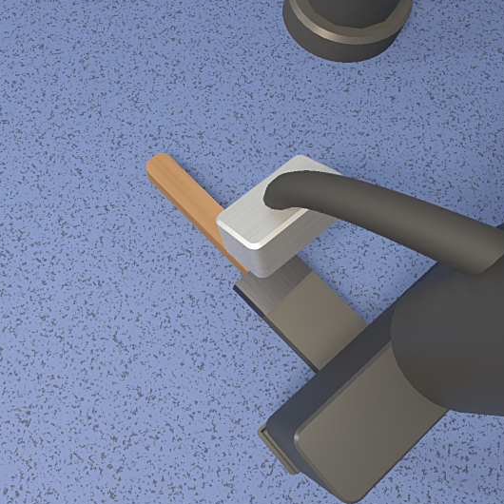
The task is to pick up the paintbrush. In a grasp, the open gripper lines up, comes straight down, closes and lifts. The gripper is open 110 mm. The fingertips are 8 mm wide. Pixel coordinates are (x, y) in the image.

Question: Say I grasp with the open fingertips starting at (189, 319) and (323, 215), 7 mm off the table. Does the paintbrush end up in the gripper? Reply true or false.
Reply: true
